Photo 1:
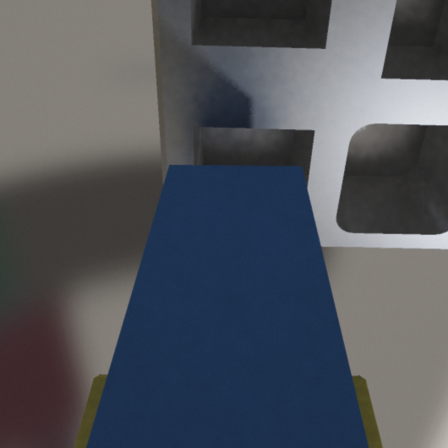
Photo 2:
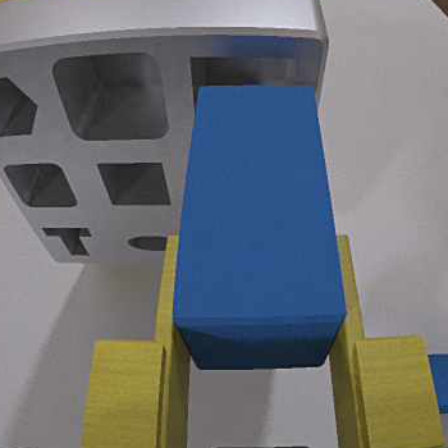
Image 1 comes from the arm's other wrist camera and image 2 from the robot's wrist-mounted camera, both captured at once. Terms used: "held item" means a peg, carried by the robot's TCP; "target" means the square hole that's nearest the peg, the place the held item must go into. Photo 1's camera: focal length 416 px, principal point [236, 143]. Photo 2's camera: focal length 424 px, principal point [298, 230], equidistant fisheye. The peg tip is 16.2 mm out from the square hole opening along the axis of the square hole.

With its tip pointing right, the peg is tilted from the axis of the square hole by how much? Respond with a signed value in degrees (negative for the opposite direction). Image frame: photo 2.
-1

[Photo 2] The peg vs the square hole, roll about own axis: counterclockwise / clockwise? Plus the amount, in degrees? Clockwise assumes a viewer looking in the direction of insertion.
Counterclockwise, 1 deg

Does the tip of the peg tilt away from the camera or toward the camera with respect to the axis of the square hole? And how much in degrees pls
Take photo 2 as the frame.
Away, 1 deg

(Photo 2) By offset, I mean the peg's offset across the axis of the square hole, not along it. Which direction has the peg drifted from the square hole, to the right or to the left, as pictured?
It has drifted to the right.

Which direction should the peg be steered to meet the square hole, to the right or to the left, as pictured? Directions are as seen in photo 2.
It should be steered to the left.

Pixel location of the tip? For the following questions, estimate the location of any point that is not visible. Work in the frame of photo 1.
[235, 215]

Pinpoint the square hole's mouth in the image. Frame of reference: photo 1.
[251, 179]

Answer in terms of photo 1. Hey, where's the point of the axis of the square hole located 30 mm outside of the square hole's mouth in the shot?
[255, 245]

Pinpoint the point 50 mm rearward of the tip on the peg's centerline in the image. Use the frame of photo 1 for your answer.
[231, 394]

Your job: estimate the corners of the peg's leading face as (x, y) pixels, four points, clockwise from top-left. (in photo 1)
[174, 166], [296, 167], [288, 258], [181, 257]

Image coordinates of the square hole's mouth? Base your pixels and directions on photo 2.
[242, 98]

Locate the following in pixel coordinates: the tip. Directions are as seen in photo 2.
[256, 125]

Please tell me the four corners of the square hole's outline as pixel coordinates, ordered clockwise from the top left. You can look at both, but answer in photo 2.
[189, 57], [297, 59], [288, 135], [196, 134]

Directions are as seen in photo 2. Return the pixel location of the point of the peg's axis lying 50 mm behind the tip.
[257, 255]

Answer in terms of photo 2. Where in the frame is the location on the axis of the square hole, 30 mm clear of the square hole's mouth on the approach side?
[239, 158]

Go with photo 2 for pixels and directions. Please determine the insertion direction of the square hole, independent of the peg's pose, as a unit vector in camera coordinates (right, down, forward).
[-0.06, -0.83, 0.56]

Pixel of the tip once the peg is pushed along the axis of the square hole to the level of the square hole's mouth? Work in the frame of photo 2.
[256, 95]

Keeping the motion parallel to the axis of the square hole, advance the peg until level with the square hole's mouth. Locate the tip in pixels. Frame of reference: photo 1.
[235, 183]

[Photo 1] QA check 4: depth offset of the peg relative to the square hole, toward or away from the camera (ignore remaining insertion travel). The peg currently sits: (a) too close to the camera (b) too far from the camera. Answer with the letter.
b

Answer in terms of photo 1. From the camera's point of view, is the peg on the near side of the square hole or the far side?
The far side.

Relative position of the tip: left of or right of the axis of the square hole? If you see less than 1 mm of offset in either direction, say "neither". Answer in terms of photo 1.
Left

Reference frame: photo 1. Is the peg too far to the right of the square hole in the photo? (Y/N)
N
